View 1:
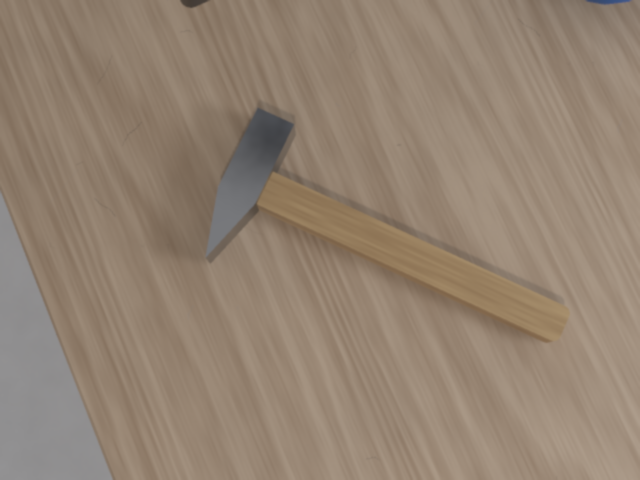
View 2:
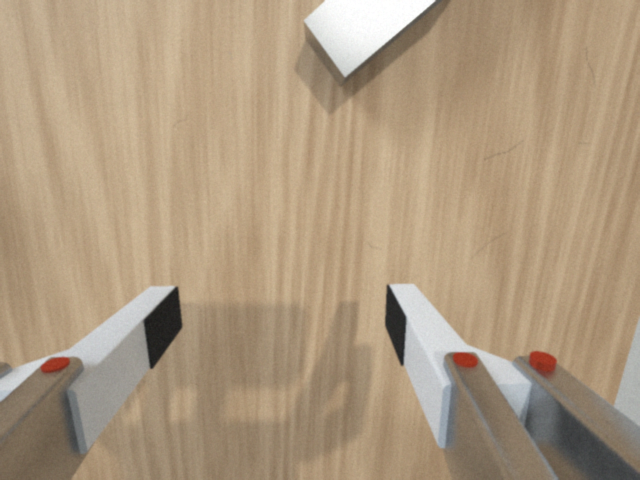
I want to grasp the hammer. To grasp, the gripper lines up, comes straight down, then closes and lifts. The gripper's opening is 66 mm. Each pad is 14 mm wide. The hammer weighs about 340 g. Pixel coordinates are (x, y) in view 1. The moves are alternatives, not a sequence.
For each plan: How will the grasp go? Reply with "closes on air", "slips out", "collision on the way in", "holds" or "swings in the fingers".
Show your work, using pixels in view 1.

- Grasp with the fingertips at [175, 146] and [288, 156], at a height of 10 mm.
Way in: clear.
The fingers overlap it by 13 mm from their tips.
Width at the pads: 23 mm
Once gripped, the pads press on it head-on.
Weight: about 340 g
Center of mass: [268, 186], 20 mm horizontally from the middle of where it's gripped
The pads can hold that.
Answer: holds

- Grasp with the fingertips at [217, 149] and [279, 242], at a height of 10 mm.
Way in: clear.
The fingers overlap it by 13 mm from their tips.
Width at the pads: 31 mm
Once gripped, the pads press on it about 15° from head-on.
Weight: about 340 g
Center of mass: [268, 186], 13 mm horizontally from the middle of where it's gripped
The pads can hold that.
Answer: holds
